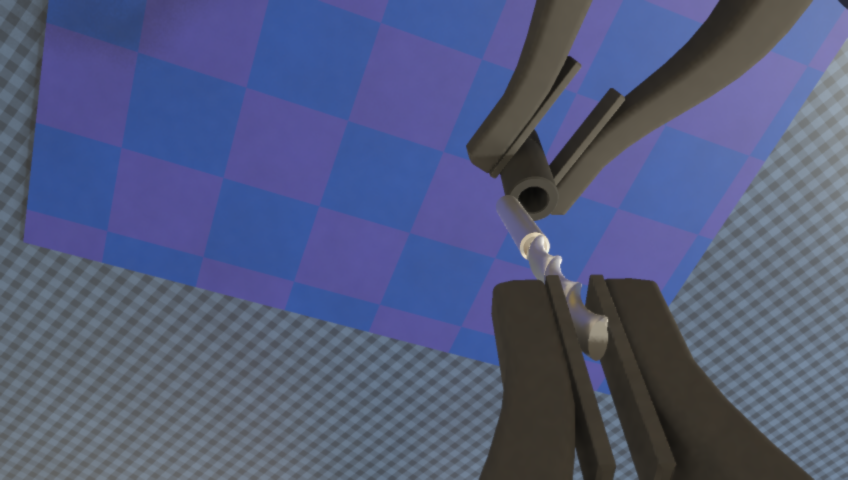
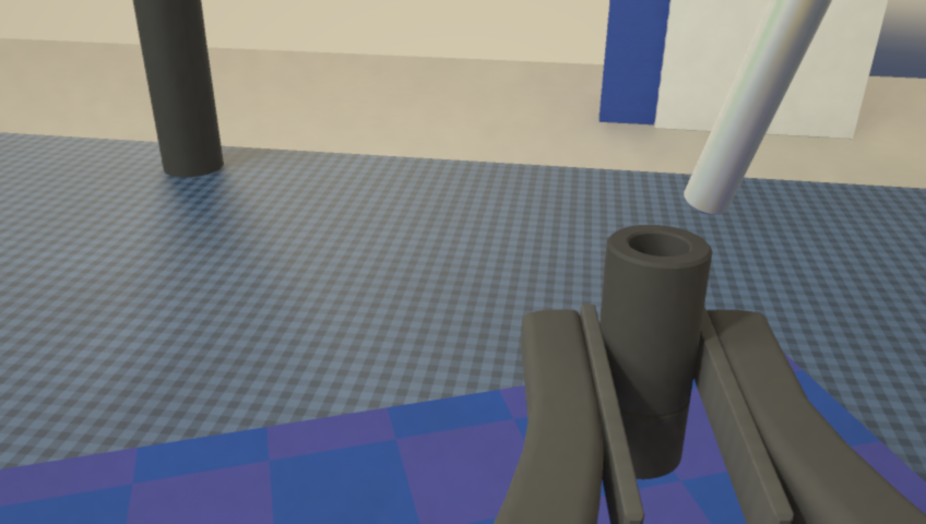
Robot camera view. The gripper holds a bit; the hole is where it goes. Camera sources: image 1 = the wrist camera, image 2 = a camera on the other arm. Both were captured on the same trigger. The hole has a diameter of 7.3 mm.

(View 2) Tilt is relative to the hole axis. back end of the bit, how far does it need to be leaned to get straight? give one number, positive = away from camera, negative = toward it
+12°
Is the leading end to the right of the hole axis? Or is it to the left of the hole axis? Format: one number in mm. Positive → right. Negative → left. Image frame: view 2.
4.7
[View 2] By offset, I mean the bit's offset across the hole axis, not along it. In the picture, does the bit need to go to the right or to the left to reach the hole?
It needs to go to the left.
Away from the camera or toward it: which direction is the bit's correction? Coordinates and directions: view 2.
Toward the camera.
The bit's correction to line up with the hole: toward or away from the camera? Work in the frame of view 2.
Toward
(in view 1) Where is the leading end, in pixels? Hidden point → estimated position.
[507, 206]
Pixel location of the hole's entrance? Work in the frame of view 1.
[533, 200]
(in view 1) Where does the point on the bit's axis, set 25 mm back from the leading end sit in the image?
[525, 232]
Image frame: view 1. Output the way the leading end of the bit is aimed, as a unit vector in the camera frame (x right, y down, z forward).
[-0.03, -0.26, 0.96]
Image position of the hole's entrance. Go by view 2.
[659, 243]
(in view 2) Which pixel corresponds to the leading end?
[704, 203]
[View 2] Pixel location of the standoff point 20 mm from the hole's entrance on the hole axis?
[678, 78]
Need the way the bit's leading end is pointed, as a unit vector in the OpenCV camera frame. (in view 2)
[-0.17, 0.74, 0.64]
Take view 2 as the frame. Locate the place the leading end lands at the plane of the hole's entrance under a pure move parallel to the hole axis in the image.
[700, 232]
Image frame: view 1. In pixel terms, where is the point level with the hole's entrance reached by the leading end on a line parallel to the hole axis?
[505, 197]
